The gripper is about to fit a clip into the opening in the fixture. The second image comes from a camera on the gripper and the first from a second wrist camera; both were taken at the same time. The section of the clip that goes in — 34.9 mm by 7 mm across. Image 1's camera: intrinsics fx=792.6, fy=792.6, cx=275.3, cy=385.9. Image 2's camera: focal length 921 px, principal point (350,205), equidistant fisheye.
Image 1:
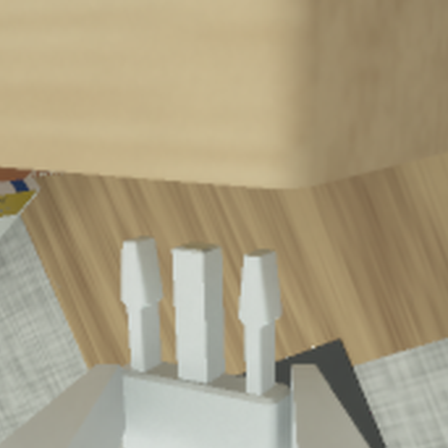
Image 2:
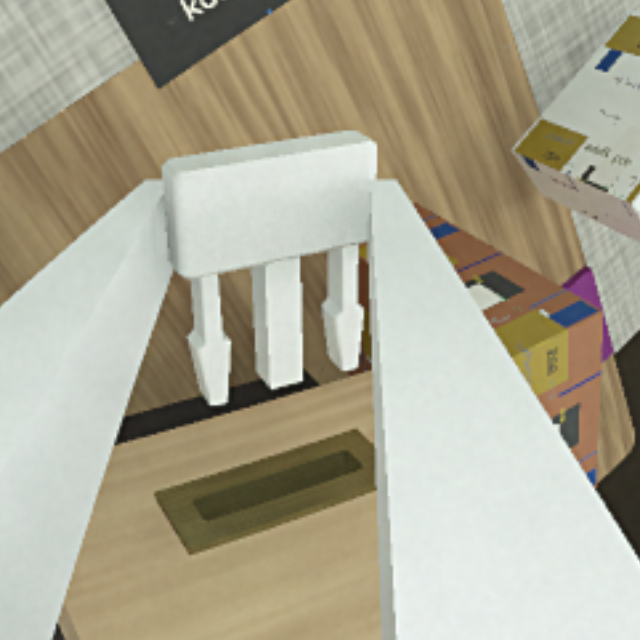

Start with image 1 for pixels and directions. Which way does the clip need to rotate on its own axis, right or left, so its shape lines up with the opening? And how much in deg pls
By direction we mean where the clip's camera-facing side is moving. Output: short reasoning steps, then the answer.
Across its leading end, its midline runs from (131,238) to (268,253)
Matched to the opening, that would run from (134,237) to (266,254)
So it's rolled about 3° right
Answer: Left, 3 deg
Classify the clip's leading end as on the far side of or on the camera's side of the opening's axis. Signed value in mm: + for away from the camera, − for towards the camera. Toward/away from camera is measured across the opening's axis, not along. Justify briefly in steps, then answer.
Image 1: leading end at (197,245), opening at (189,146)
Image 2: leading end at (279,378), opening at (279,484)
Let g be the gap along the axis, d the offset away from image 1's camera, and s the offset to the right in image 1
s ≈ 0.7 mm
In image 1 it looks 18.5 mm out along the axis: 1.0 g - 0.08 d = 18.5
In image 2 it looks 20.9 mm out along the axis: 0.78 g + 0.62 d + 0.12 s = 20.9
Solving: g = 19.2 mm, d = 9.4 mm
Answer: 9.4
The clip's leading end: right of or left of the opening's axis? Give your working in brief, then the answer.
Leading end at (197,245), opening at (189,146)
Gap along the axis ≈ 19.3 mm
Pushed straight in, it lands at (193,142)
Its miss has a component of 4.1 px right
Scale that way ≈ 5.56 px/mm
Offset = 4.1 / 5.56 = 0.7 mm
Answer: Right
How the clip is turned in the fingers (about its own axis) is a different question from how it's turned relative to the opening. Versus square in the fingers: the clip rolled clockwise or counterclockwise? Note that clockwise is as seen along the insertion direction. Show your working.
Across its leading end, its midline runs from (131,238) to (268,253)
Square in the fingers, that would run from (116,245) to (277,245)
So it's rolled about 27° counterclockwise
Answer: Counterclockwise
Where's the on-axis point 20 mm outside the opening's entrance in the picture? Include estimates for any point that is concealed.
(193,259)
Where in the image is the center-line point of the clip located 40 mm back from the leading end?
(203,431)
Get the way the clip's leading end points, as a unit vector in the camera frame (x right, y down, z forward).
[0.00, -0.93, -0.37]
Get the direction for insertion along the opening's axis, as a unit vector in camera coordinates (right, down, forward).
[0.00, -0.93, -0.37]
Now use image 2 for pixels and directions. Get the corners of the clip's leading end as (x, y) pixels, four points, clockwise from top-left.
(199,388), (342,351), (358,367), (211,406)
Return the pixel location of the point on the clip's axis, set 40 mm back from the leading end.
(272,187)
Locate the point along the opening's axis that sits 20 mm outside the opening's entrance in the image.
(275,401)
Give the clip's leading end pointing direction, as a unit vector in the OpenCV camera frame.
[0.00, 0.93, 0.37]
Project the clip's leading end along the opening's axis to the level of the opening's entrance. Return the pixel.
(283,456)
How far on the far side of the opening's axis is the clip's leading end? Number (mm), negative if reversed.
9.3
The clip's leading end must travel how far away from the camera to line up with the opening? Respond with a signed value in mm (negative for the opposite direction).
-9.3
